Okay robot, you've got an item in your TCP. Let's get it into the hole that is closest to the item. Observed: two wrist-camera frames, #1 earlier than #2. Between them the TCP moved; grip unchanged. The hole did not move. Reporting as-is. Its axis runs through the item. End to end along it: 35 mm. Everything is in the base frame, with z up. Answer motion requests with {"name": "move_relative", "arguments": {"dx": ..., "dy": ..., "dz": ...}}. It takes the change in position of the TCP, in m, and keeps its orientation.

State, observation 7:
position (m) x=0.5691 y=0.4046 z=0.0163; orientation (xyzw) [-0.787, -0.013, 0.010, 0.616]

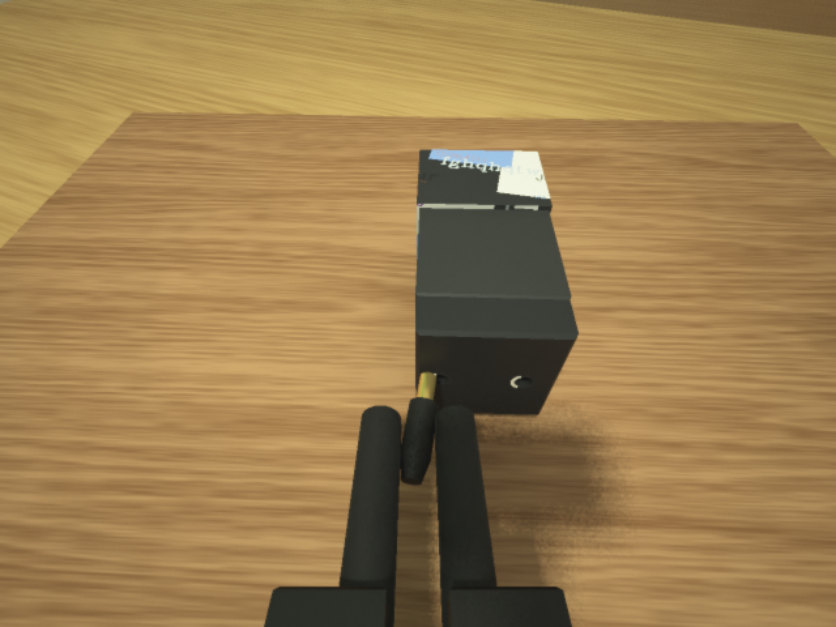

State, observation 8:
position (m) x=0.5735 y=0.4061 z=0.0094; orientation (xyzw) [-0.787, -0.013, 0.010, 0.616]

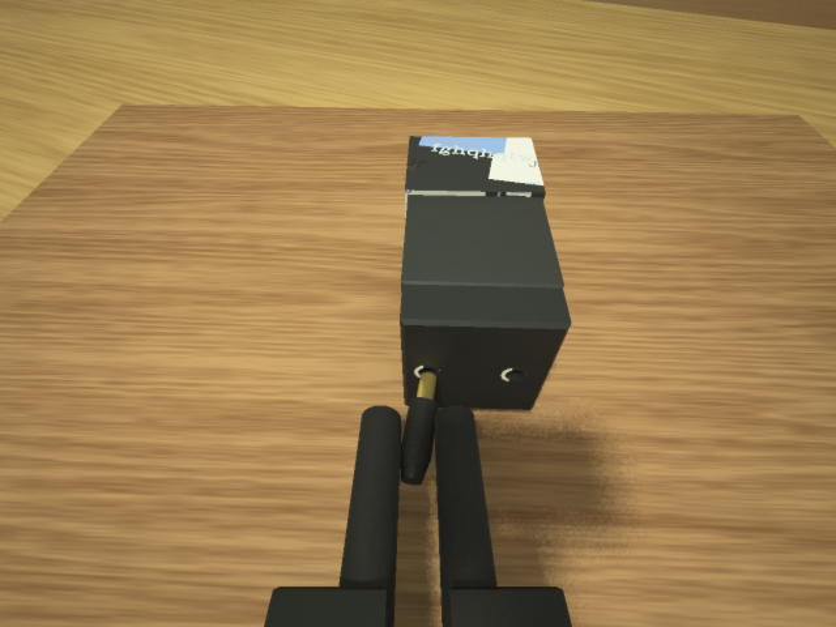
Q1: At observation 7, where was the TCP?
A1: x=0.5691 y=0.4046 z=0.0163
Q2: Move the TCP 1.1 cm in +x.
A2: {"name": "move_relative", "arguments": {"dx": 0.0110, "dy": 0.0000, "dz": 0.0000}}
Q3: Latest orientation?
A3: [-0.787, -0.013, 0.010, 0.616]
